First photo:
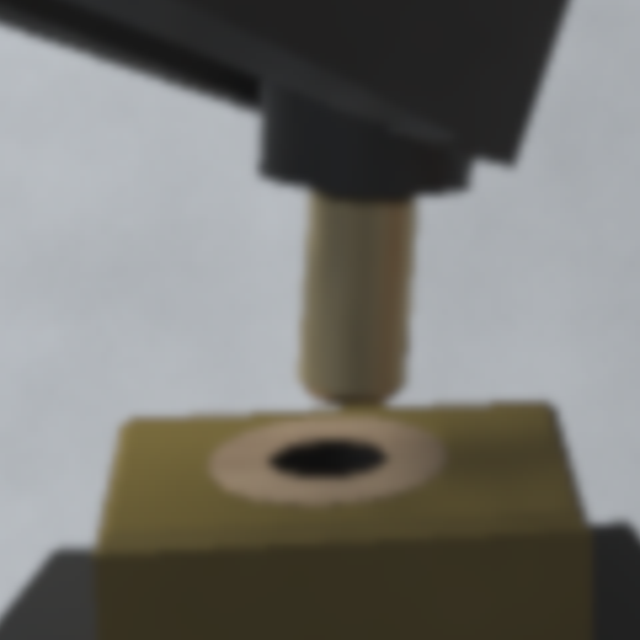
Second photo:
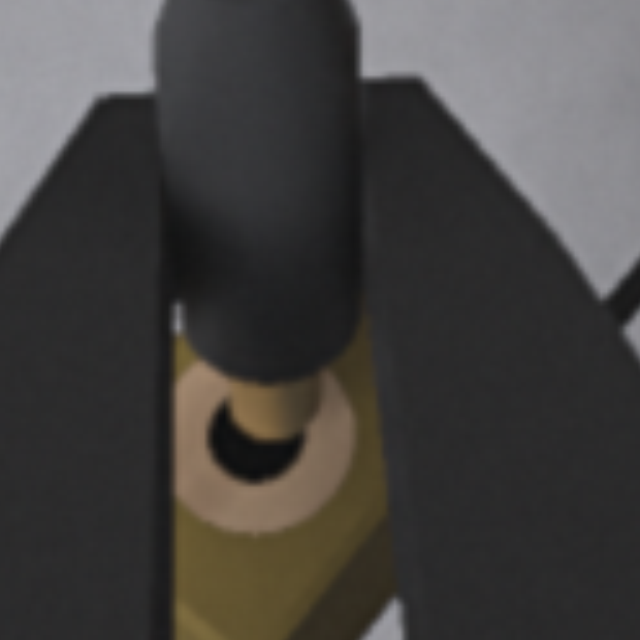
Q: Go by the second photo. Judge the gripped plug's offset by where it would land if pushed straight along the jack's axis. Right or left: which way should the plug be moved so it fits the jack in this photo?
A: left

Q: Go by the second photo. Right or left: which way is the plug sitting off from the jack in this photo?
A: right

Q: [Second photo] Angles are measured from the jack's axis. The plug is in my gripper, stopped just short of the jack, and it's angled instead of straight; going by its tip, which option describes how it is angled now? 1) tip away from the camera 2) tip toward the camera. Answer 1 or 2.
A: 2
